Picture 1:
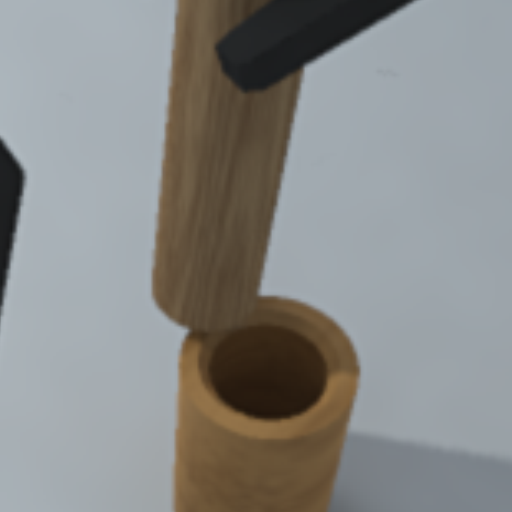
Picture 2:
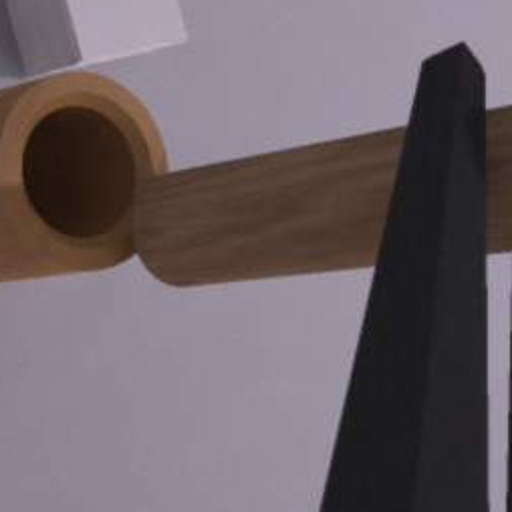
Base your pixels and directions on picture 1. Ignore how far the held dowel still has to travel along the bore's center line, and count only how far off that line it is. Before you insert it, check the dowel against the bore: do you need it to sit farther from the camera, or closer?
Closer
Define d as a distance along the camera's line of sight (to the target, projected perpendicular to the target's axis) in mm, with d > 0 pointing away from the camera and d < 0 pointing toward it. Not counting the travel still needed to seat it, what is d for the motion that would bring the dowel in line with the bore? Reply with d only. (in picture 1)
-9
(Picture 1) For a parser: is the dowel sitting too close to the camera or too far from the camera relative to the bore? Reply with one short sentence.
It is too far from the camera.
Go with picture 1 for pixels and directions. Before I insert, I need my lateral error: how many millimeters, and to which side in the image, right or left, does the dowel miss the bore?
9 mm, left
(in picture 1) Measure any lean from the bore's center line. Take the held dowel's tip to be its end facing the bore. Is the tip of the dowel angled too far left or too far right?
Too far left
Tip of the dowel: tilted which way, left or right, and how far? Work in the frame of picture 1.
3° to the left
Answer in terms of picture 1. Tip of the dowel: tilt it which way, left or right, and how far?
3° to the right
